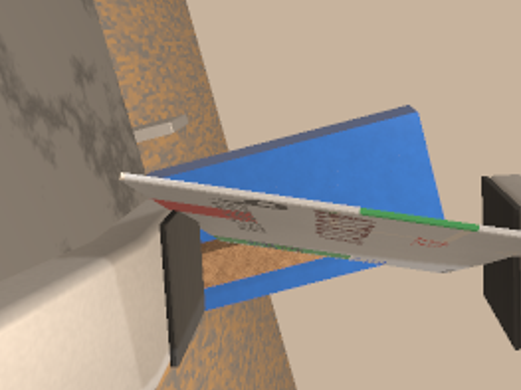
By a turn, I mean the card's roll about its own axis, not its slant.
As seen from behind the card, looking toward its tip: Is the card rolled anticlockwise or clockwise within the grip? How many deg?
clockwise, 11°
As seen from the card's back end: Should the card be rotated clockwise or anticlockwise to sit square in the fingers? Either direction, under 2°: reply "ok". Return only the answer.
anticlockwise
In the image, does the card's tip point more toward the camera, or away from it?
away
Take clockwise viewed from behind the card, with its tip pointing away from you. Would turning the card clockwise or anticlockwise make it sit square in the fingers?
anticlockwise
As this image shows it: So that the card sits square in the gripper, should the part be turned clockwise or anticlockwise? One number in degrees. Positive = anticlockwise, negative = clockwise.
+11
